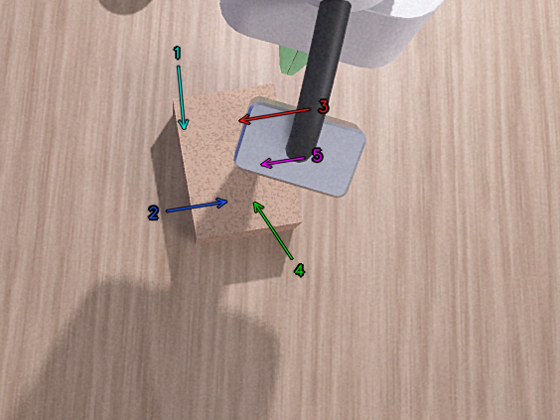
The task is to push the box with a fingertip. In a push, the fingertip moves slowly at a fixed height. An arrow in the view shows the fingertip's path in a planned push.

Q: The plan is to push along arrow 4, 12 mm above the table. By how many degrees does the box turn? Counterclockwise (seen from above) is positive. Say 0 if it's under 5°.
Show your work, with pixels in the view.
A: The push goes from [291, 258] to [254, 203].
In the view, it goes mostly up.
The center of mass is at [233, 165].
The push's line passes through the center of mass.
Pushing up, through the center of mass, slides it with almost no turn.
Answer: 0
